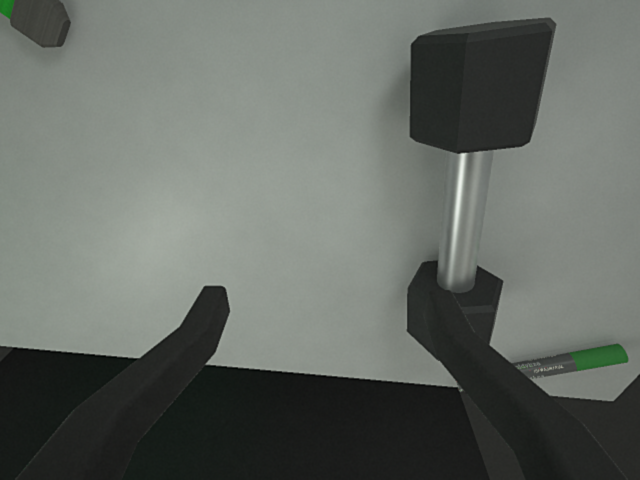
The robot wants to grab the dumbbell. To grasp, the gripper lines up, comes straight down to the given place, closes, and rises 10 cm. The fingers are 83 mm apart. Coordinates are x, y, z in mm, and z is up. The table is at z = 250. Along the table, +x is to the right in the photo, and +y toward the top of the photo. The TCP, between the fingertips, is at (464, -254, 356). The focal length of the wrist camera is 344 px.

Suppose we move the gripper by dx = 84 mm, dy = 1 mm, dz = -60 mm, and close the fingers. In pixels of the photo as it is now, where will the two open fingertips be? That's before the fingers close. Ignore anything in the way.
(403, 228) and (553, 230)

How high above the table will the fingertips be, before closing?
47 mm

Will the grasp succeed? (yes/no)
no

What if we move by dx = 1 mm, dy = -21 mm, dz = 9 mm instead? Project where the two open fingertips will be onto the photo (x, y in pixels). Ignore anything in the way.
(232, 349) and (424, 354)

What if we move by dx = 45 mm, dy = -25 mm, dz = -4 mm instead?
(333, 334) and (511, 338)

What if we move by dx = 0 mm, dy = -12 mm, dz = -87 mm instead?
(264, 222) and (391, 224)

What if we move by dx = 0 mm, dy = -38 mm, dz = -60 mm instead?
(260, 279) and (393, 282)

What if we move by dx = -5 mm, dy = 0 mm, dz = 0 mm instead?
(217, 300) and (414, 304)

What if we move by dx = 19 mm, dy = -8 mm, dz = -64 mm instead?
(290, 236) and (431, 238)

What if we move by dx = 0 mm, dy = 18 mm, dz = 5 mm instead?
(218, 273) and (437, 277)

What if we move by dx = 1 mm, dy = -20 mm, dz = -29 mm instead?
(250, 291) and (408, 294)
